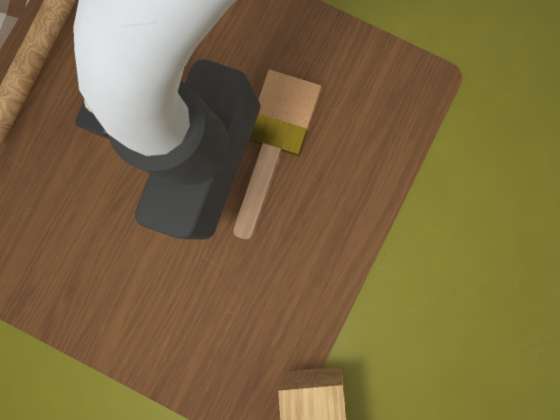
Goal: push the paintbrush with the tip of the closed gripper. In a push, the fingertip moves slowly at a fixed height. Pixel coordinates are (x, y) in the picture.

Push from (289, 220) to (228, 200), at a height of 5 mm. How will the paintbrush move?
It slides, and turns clockwise by about 20° (seen from above).
